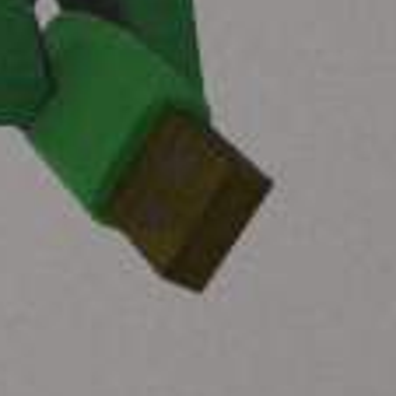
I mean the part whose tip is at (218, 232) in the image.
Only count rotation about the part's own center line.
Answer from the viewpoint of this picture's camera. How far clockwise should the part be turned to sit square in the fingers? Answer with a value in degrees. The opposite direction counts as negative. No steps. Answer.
-17
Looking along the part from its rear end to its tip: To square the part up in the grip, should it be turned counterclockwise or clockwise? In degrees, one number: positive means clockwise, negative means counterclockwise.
17
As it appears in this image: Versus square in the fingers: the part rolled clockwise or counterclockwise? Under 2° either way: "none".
Clockwise
